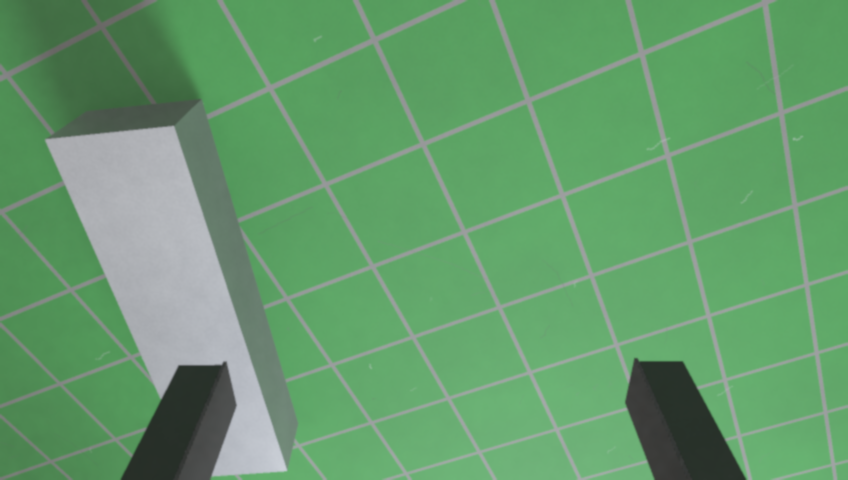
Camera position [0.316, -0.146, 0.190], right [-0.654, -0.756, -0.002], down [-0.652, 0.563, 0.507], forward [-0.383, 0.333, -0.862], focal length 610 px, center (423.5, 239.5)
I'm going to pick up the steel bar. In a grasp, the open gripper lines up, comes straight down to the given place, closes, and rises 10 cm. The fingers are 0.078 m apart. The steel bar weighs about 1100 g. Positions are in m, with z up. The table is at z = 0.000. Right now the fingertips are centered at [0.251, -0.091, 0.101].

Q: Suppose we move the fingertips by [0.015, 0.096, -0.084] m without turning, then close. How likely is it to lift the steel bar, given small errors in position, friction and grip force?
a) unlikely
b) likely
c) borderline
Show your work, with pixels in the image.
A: Open fingertips: [90, 322] and [307, 320]
Their height above the table: 0.017 m
Way in: clear.
The fingers overlap it by 0.008 m from their tips.
Width at the pads: 0.038 m
Once gripped, the pads press on it about 5° from head-on.
Weight: about 1100 g
Center of mass: [198, 311], 0.002 m horizontally from the middle of where it's gripped
The pads can hold that.
Answer: b
